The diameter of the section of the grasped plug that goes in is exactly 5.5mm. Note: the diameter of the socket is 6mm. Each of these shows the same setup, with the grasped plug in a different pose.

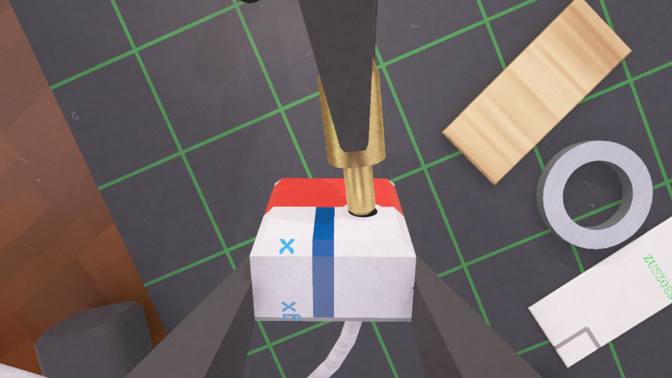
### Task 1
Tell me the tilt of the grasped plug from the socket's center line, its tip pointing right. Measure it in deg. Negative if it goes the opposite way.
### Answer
6.6
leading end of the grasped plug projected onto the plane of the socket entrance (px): (362, 214)

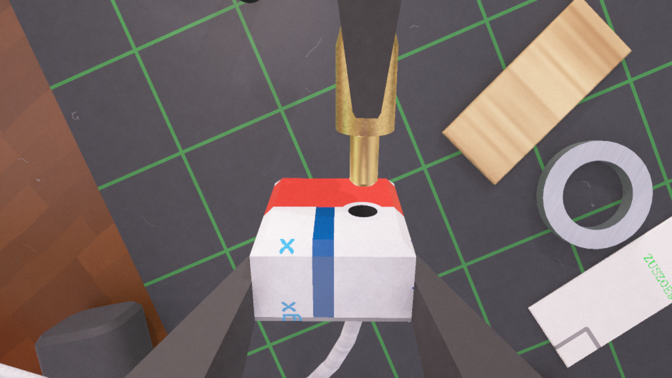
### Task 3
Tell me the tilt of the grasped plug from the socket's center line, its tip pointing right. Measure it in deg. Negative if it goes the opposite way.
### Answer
0.0
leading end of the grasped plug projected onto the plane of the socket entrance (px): (362, 211)

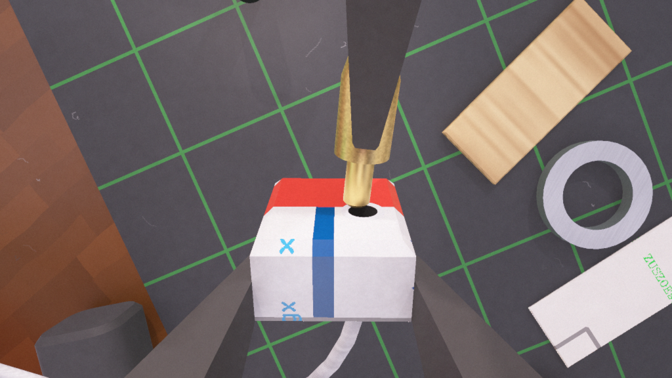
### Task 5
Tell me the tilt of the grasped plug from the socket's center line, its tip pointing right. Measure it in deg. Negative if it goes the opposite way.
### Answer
-5.1
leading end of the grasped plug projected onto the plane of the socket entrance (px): (355, 205)

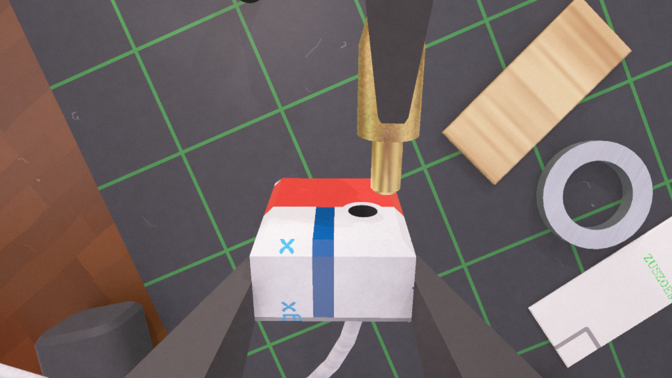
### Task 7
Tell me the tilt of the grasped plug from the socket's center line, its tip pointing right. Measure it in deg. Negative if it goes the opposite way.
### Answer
0.0
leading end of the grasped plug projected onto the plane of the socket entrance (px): (383, 221)

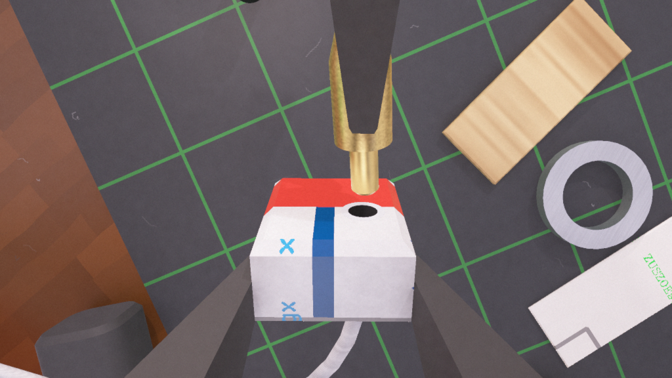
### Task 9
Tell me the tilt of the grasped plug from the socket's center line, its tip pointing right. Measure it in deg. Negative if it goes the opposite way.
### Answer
3.3
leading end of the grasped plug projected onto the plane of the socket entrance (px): (364, 208)
